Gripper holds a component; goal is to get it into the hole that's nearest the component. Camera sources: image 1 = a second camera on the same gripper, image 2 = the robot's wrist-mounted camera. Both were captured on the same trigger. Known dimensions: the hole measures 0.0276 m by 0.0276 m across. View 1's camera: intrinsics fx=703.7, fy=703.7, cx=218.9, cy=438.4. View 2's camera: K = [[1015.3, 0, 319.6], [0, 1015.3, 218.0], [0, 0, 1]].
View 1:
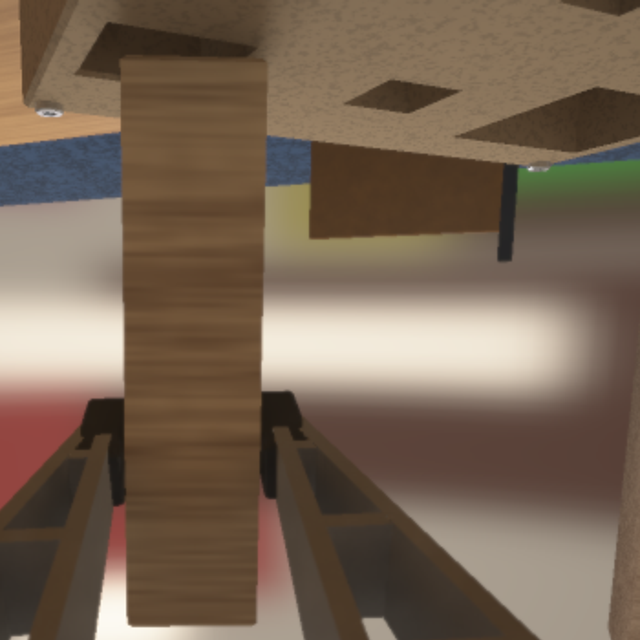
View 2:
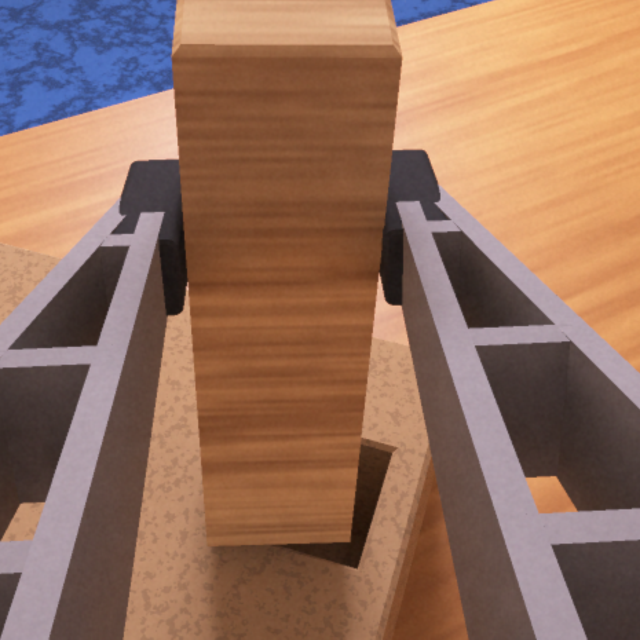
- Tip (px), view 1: (194, 79)
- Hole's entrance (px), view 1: (160, 61)
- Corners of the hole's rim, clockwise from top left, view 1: (109, 24), (252, 48), (200, 91), (78, 74)
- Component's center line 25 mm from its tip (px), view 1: (193, 210)
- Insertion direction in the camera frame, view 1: [0.01, -0.99, -0.17]
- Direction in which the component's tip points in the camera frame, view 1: [0.01, -0.99, -0.16]
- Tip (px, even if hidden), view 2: (277, 485)
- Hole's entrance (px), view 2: (310, 486)
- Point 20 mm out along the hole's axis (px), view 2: (313, 427)
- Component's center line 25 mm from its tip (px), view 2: (278, 408)
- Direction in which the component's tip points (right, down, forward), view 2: [-0.04, 0.74, 0.67]
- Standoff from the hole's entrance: 3.8 mm
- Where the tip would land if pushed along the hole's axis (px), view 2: (277, 496)
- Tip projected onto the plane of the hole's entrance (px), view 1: (194, 59)
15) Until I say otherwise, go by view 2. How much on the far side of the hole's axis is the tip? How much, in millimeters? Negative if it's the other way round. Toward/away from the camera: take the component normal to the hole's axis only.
-2.3
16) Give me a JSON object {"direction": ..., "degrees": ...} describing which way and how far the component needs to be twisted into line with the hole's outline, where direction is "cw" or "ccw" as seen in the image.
{"direction": "cw", "degrees": 20}
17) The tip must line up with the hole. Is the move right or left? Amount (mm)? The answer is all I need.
6.6 mm right
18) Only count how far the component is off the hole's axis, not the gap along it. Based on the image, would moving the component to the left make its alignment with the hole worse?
Yes
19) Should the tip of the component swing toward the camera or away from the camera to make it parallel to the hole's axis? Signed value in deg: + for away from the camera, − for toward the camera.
0
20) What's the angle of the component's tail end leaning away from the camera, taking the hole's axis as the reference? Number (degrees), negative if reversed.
0
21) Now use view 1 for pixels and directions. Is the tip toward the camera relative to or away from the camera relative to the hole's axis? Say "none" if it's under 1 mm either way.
Toward
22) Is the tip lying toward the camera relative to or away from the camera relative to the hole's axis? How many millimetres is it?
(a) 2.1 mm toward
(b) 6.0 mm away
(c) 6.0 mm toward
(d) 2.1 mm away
a
